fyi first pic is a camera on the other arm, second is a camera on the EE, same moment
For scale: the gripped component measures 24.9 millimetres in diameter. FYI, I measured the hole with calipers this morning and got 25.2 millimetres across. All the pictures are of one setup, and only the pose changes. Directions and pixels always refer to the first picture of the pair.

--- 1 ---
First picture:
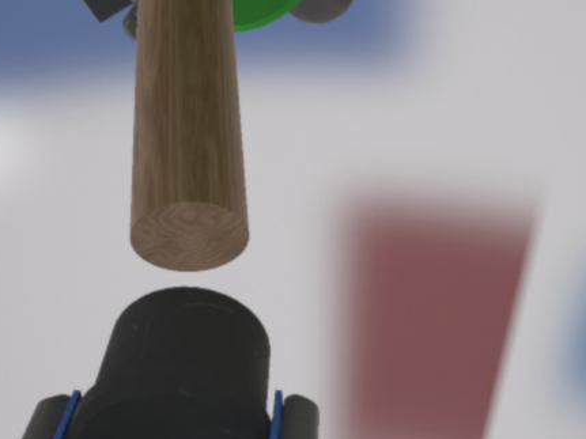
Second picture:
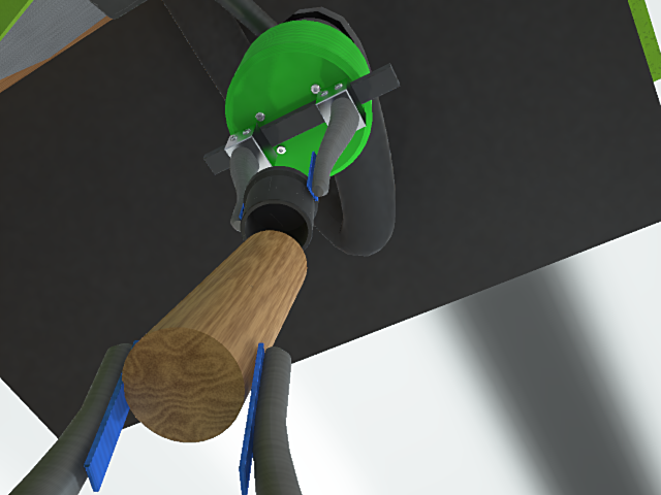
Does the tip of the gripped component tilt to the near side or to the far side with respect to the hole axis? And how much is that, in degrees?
Far side, 19°
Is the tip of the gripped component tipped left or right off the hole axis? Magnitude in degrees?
Right, 11°
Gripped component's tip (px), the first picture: (190, 238)
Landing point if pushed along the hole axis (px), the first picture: (168, 330)
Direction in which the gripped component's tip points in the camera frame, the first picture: [0.13, 0.80, -0.58]

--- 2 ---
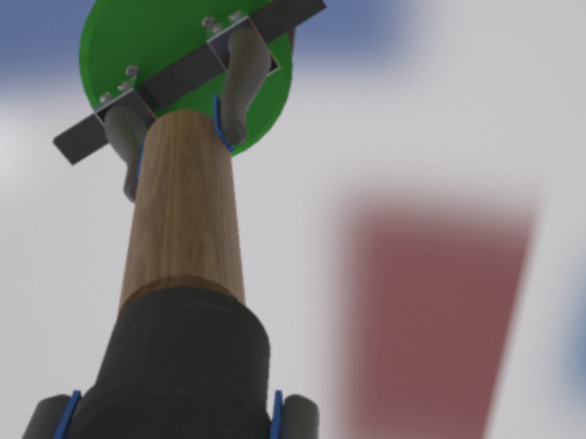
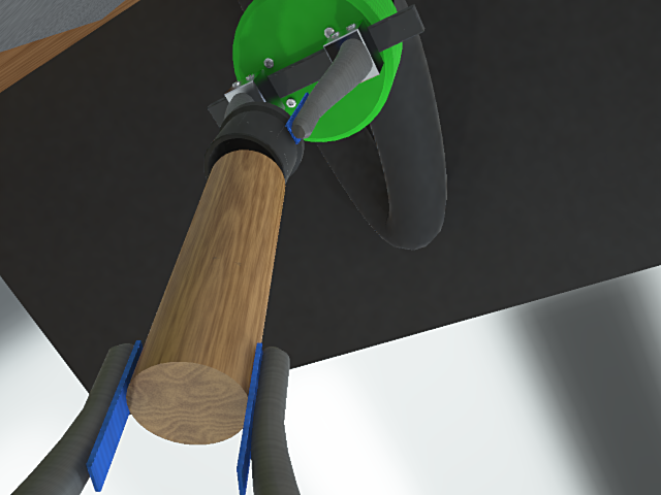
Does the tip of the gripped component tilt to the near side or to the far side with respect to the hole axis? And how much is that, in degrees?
Near side, 6°
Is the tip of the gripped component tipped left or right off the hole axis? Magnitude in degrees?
Right, 6°
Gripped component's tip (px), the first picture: (182, 330)
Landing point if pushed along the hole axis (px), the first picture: (177, 356)
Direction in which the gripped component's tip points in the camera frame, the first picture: [0.17, 0.47, -0.87]

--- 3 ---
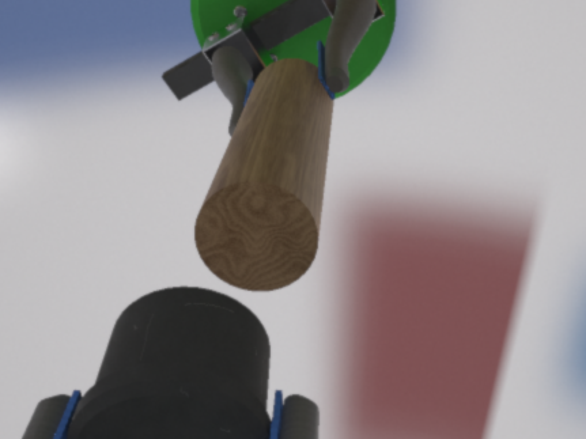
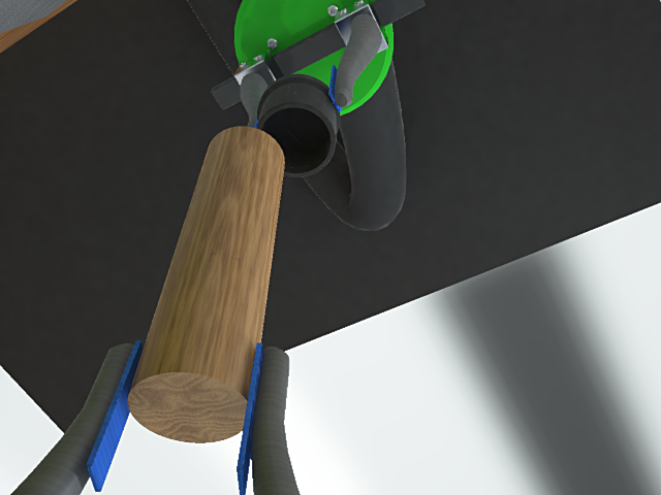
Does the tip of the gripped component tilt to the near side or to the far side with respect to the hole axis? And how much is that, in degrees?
Near side, 5°
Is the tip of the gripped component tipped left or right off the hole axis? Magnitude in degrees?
Left, 4°
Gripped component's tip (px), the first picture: (256, 238)
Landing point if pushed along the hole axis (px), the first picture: (249, 305)
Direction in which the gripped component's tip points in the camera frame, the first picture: [-0.02, 0.46, -0.89]

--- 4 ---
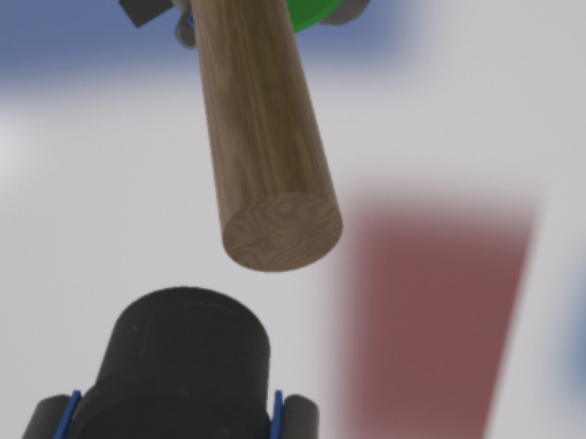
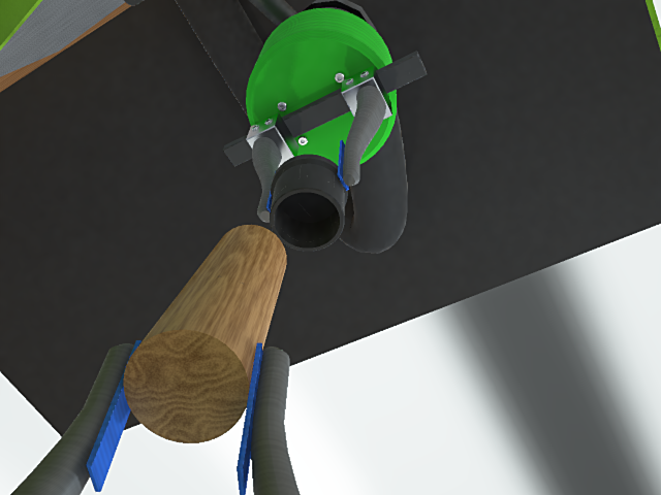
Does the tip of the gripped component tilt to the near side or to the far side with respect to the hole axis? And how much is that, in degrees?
Far side, 16°
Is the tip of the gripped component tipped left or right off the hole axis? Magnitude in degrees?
Right, 12°
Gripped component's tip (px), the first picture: (283, 234)
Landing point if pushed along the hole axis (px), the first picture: (279, 310)
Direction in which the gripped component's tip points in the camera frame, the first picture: [0.20, 0.76, -0.62]

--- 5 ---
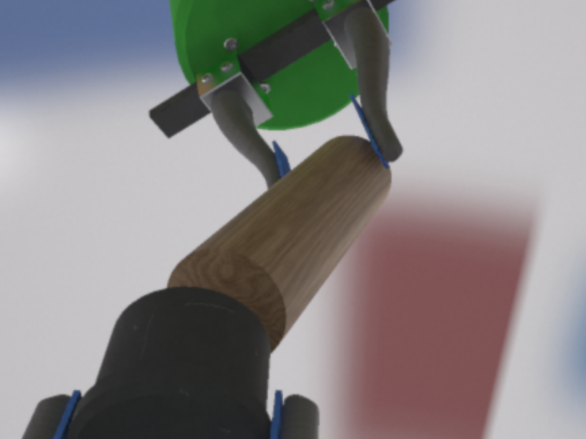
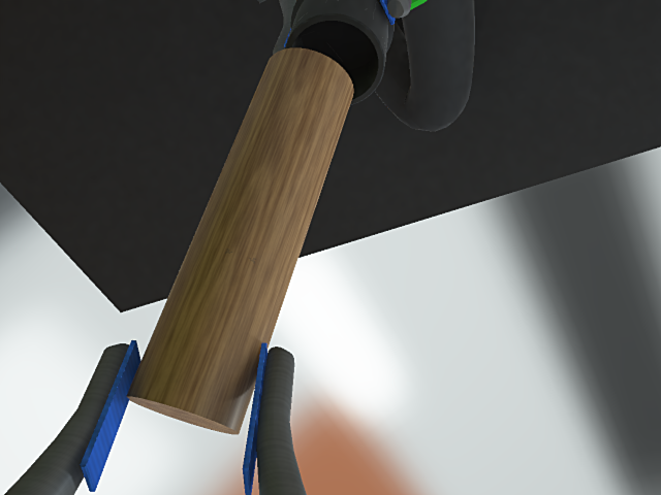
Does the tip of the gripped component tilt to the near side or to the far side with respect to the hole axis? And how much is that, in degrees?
Near side, 8°
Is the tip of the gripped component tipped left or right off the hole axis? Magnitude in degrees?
Left, 20°
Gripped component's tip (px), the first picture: (224, 308)
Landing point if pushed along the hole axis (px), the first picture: (220, 339)
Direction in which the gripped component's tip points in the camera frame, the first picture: [-0.26, 0.35, -0.90]

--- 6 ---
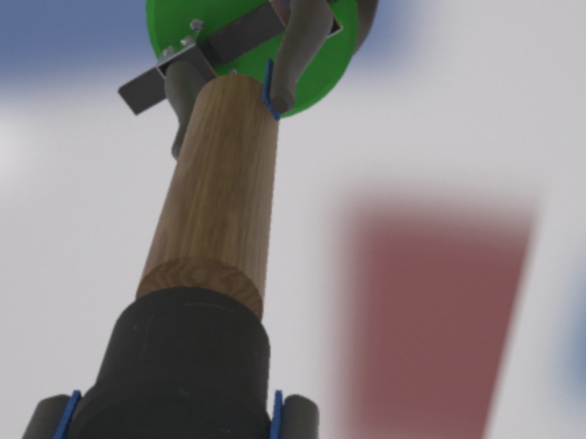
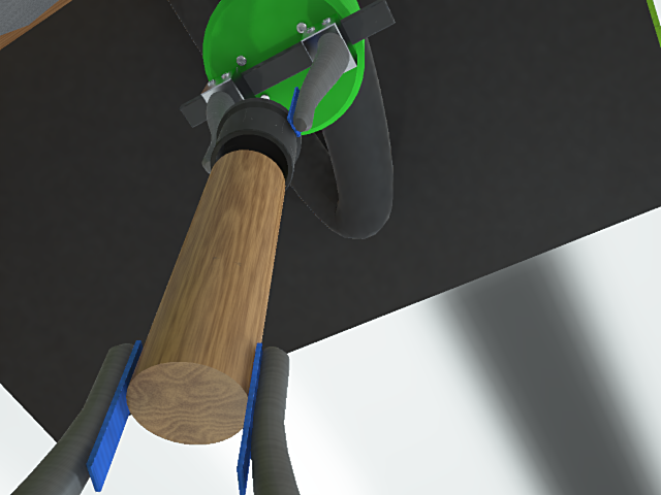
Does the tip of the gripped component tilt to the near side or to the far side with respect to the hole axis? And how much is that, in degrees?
0°
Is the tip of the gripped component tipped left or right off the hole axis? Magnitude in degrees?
0°
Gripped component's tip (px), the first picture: (199, 308)
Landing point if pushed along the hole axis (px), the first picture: (191, 348)
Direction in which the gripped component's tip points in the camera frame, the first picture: [0.04, 0.54, -0.84]
